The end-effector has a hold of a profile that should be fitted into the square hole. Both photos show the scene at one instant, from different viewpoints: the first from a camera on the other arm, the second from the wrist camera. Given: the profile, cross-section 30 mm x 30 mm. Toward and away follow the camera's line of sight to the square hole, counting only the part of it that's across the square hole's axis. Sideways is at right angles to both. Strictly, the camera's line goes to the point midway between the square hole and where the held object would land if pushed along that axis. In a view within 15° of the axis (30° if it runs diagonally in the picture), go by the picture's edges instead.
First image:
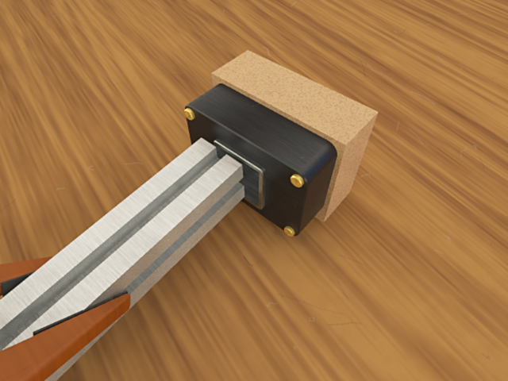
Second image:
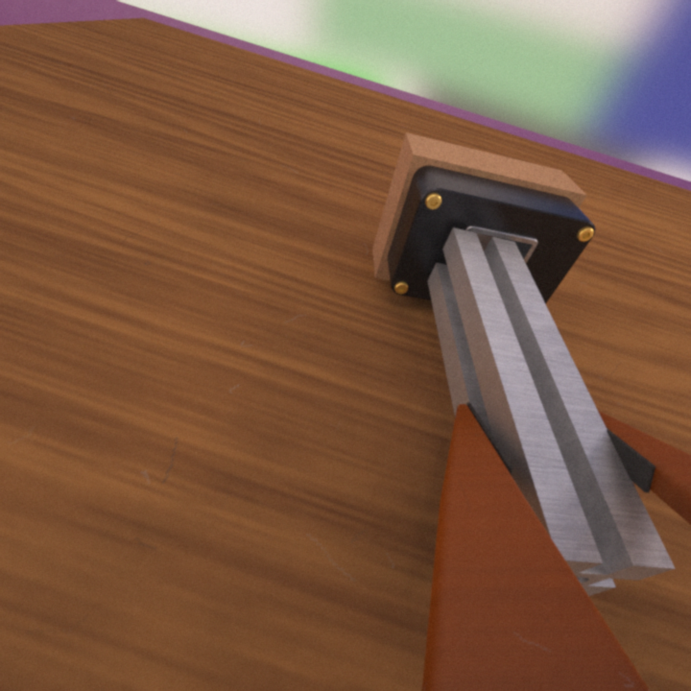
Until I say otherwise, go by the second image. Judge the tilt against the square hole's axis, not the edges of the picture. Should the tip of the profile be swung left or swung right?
It should be swung left.
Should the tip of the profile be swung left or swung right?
It should be swung left.
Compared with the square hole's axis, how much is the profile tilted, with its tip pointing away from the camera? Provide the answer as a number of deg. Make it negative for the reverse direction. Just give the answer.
-2
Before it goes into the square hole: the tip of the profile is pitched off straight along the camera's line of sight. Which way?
Toward the lens
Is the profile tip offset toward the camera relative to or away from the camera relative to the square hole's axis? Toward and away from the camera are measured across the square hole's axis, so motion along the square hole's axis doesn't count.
Toward
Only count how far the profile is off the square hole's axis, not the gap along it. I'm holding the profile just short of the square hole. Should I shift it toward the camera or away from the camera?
I should shift it away from the camera.
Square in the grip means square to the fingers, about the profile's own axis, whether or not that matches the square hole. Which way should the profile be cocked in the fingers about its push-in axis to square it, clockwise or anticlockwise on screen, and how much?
anticlockwise, 14°
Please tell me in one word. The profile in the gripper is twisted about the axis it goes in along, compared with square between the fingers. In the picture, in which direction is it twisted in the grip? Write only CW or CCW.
CW
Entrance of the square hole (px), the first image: [237, 176]
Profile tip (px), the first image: [223, 168]
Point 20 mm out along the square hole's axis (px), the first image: [213, 198]
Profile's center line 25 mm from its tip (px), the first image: [192, 196]
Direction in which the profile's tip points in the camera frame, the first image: [0.64, -0.64, 0.42]
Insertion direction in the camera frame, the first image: [0.64, -0.61, 0.47]
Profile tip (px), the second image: [469, 262]
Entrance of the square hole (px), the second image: [487, 266]
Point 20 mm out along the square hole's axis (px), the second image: [498, 291]
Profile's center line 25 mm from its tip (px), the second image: [480, 296]
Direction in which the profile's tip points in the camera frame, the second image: [0.00, -0.74, 0.67]
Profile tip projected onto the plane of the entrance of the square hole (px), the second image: [468, 261]
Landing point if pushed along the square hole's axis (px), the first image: [225, 167]
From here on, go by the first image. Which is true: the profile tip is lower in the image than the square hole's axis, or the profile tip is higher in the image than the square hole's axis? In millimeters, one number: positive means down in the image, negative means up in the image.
-8.9
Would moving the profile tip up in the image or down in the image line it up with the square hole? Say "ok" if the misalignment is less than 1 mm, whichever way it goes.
Down
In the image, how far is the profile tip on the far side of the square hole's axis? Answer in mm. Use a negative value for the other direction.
4.4
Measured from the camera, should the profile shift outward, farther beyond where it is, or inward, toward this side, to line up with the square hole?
Inward
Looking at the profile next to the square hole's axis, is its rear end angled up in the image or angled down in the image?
Down
